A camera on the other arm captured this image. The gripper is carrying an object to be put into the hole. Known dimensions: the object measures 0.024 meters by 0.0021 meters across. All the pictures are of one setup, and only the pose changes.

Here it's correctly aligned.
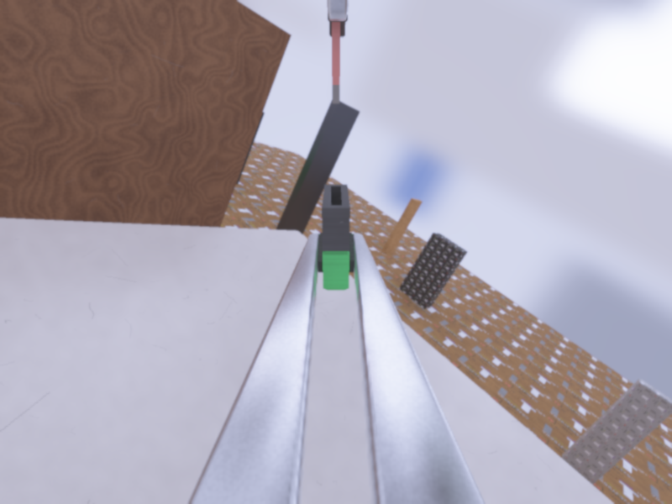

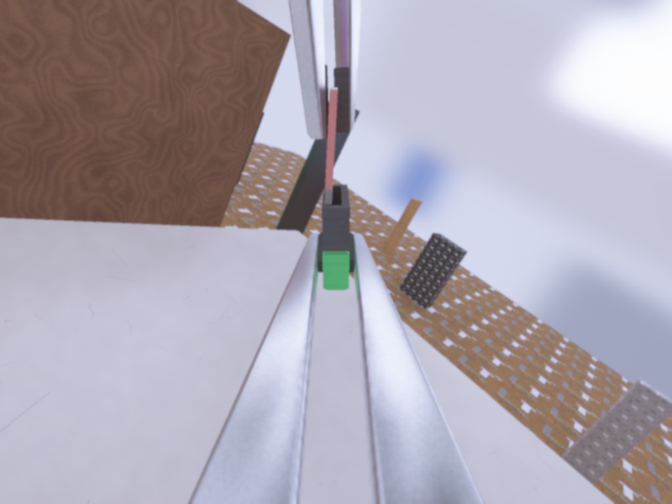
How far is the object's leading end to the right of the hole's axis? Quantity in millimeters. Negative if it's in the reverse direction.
-3
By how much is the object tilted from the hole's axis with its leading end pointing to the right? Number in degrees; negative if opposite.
-3
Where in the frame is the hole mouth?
x=336, y=194
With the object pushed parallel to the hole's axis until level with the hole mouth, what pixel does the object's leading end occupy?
x=328, y=195
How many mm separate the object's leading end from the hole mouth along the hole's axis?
0 mm

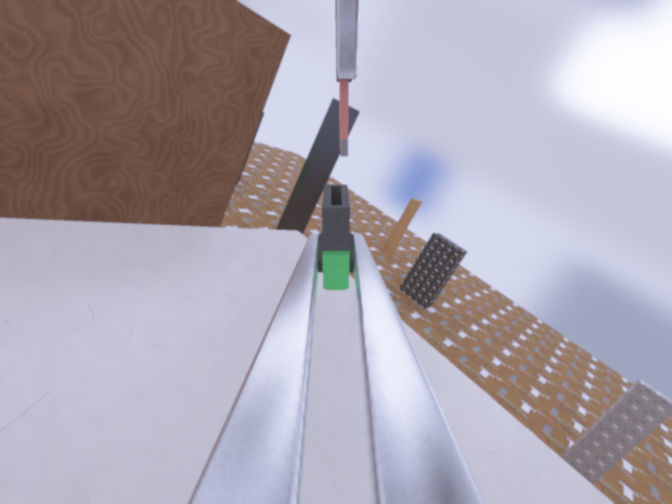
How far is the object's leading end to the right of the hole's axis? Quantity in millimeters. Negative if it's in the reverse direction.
2
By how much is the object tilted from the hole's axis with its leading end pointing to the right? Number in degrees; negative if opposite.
1
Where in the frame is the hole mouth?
x=336, y=194
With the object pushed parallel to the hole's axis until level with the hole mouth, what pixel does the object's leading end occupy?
x=343, y=199
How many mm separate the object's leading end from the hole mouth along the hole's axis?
15 mm
